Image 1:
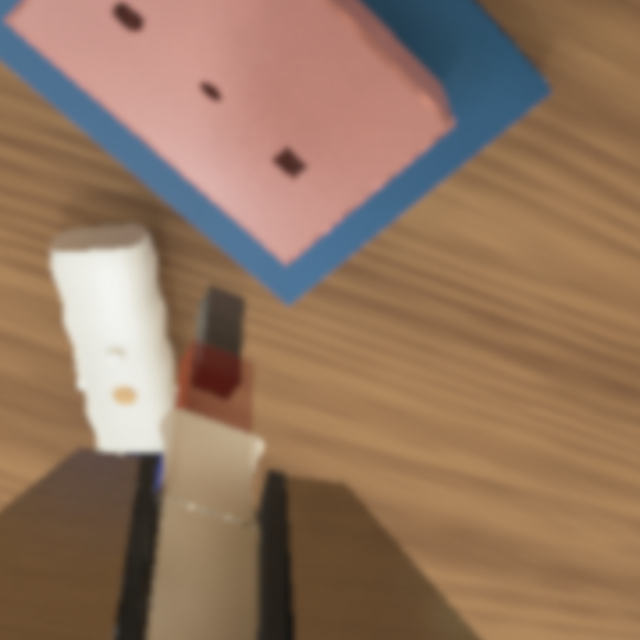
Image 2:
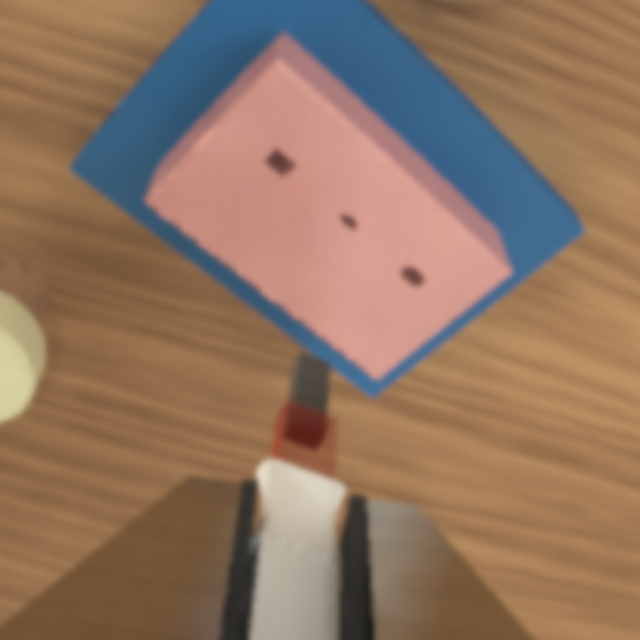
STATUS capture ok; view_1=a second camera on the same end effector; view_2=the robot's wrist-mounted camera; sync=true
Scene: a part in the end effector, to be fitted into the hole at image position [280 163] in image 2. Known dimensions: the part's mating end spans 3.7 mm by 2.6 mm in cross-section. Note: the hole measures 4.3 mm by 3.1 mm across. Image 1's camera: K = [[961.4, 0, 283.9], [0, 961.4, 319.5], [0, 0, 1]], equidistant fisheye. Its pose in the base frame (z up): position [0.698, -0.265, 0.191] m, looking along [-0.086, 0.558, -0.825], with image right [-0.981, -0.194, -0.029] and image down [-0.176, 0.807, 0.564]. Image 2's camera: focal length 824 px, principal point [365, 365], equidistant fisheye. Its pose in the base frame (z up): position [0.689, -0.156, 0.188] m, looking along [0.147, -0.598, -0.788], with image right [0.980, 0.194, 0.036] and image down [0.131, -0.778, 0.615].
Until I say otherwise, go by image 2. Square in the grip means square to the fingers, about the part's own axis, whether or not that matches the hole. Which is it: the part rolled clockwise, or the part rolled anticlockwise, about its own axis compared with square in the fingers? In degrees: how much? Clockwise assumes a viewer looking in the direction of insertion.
Hard to tell from this view: somewhere between 36.0 degrees clockwise and 3.0 degrees clockwise. A closer look or another angle would help.
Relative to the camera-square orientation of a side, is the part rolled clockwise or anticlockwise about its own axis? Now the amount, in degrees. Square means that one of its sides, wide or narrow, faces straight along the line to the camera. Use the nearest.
Unclear from this view: probably between 41.0 degrees clockwise and 8.0 degrees clockwise. A closer look or another angle would help.
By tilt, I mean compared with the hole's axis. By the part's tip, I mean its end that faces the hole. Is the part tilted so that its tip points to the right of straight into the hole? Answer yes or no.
yes
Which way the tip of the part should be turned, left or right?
It should be turned to the left.
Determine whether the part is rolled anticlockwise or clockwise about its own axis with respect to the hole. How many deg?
Hard to tell from this view: somewhere between 2.0 degrees clockwise and 31.0 degrees anticlockwise. I'd look again from closer, or from another side.
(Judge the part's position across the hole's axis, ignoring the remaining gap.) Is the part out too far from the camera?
Yes
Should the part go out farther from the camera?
No
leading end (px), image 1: [222, 300]
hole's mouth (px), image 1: [289, 163]
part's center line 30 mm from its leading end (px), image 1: [203, 535]
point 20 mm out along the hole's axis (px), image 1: [285, 233]
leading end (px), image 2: [311, 364]
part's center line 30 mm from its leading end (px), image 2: [295, 567]
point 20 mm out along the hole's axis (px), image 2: [272, 223]
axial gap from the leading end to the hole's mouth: 44 mm
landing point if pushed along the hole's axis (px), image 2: [316, 195]
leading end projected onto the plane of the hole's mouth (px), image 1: [249, 124]
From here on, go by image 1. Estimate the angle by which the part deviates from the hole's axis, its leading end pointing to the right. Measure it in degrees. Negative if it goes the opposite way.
-2.0
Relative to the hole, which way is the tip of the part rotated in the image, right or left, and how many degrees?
Left, 2.0 degrees
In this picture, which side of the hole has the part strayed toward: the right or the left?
It has strayed toward the left.
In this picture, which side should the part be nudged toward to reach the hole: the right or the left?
It should be nudged toward the right.
